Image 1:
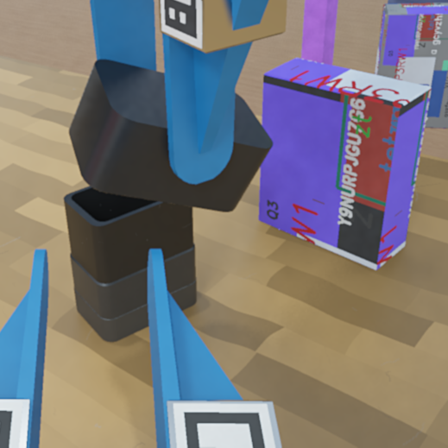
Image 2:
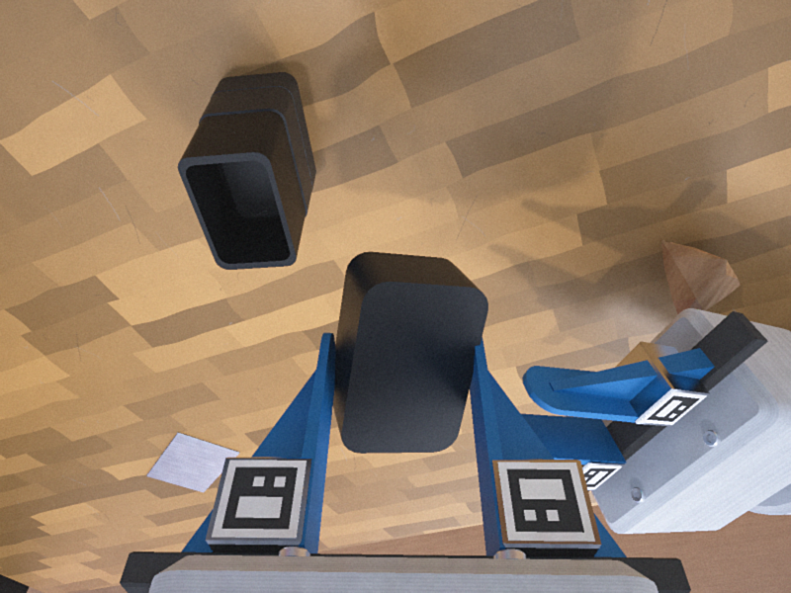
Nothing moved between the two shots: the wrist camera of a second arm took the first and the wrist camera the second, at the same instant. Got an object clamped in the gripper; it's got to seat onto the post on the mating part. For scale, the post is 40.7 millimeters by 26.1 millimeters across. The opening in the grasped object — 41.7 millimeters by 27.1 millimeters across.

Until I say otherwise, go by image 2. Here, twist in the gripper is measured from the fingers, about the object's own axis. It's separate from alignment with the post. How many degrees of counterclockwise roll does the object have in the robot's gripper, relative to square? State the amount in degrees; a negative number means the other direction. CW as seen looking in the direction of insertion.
-10
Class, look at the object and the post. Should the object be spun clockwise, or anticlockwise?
anticlockwise
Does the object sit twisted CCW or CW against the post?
It sits twisted 17° CW.
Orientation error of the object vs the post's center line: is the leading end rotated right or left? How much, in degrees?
Left, 10°
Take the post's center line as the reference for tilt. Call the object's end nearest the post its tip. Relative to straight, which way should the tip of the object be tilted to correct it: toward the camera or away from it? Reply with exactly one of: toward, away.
toward
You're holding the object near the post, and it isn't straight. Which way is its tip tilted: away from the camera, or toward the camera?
away
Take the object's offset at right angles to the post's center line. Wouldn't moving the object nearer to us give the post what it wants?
Yes
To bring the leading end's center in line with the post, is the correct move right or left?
Left
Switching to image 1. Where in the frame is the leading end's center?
(151, 168)
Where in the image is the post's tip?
(127, 192)
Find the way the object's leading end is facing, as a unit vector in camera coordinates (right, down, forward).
[-0.33, 0.76, 0.56]
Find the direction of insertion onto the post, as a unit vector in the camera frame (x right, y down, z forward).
[0.10, 0.85, 0.51]
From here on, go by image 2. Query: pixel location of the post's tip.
(240, 216)
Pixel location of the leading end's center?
(392, 333)
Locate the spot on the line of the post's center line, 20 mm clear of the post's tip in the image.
(225, 260)
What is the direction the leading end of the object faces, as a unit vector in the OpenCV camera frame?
[-0.23, -0.37, 0.90]
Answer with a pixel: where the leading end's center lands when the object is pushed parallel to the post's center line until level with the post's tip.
(393, 251)
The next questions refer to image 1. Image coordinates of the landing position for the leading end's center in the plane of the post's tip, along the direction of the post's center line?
(157, 270)
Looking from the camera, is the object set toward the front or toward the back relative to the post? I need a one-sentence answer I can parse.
It is set toward the front.
